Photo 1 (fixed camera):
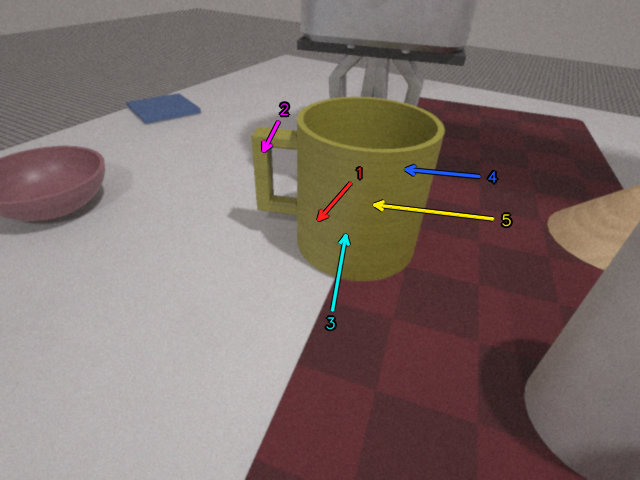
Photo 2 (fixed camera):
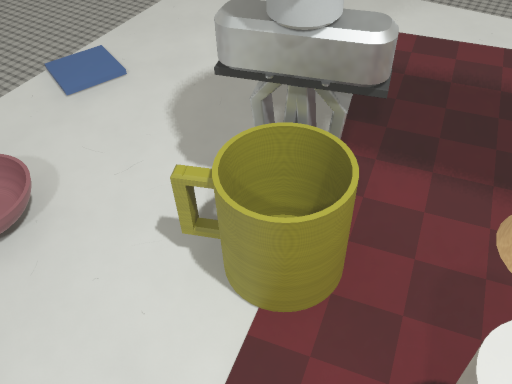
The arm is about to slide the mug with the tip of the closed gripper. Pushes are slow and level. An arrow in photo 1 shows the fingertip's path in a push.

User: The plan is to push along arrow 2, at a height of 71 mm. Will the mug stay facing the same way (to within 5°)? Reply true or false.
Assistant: false

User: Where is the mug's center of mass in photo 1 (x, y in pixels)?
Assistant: (351, 195)
